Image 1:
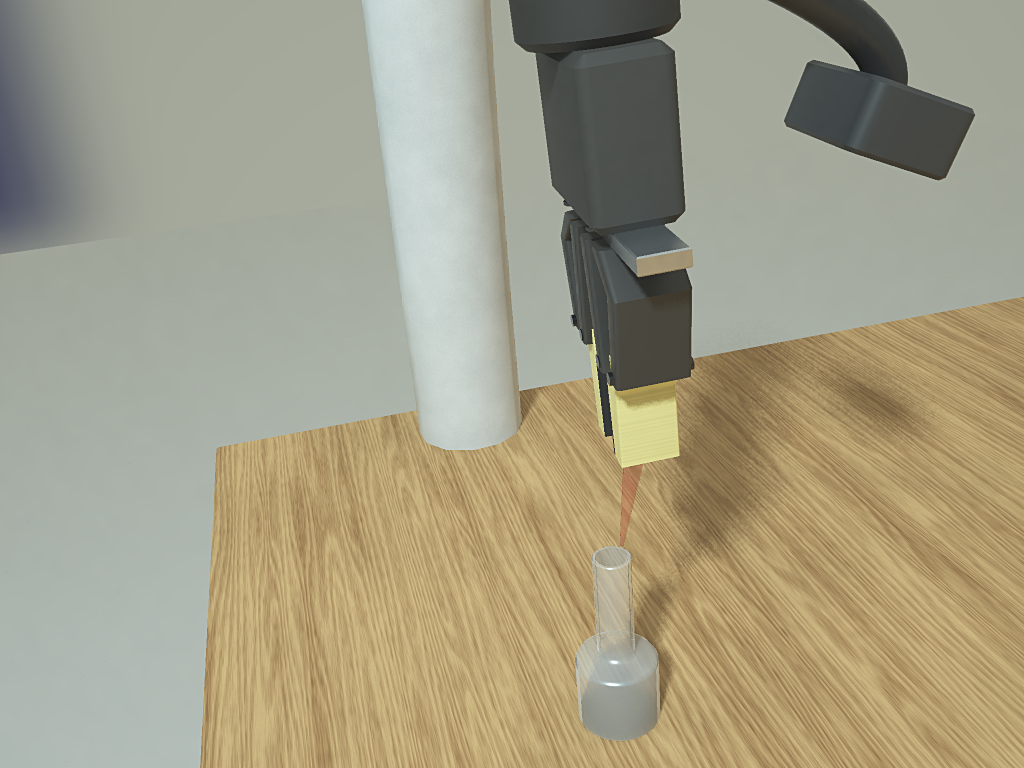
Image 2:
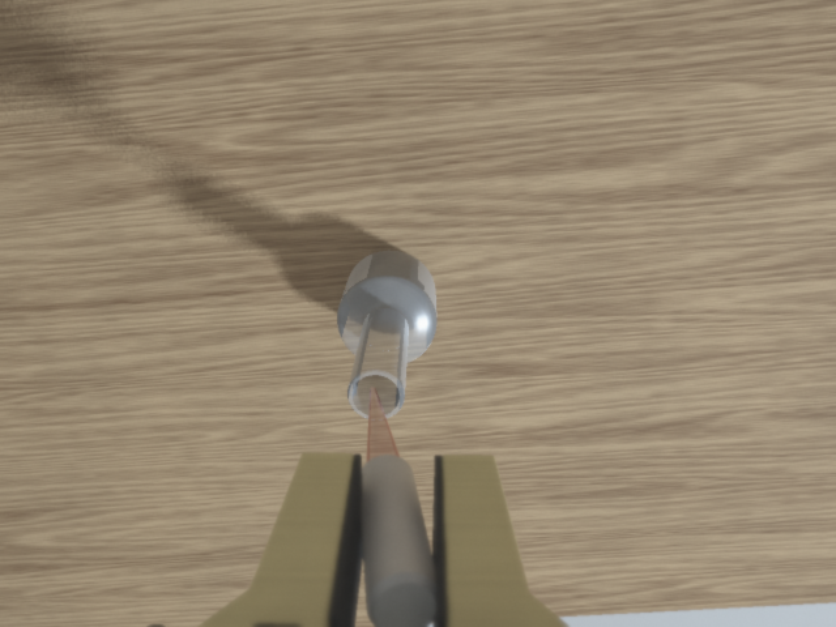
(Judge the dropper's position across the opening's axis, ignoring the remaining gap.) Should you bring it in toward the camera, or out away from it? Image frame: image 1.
In toward the camera
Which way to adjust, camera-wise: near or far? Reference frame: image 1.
Near.
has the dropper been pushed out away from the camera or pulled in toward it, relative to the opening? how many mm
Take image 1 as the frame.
pushed out away from the camera, 1 mm
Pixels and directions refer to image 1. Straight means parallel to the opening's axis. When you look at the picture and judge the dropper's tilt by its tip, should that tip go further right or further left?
The tip should go further right.
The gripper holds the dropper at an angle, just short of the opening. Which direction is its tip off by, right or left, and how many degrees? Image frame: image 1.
Left, 8 degrees
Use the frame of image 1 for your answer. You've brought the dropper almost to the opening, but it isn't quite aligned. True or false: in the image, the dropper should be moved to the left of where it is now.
True
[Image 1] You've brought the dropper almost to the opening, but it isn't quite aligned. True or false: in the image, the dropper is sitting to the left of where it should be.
False
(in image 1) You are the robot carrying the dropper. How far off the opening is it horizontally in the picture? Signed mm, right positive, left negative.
+4 mm
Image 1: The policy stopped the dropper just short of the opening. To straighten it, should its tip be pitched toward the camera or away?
Its tip should be pitched toward the camera.
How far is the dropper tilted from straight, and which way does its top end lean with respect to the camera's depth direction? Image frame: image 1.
6 degrees, top end toward the camera
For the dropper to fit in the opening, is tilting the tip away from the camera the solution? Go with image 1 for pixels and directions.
No
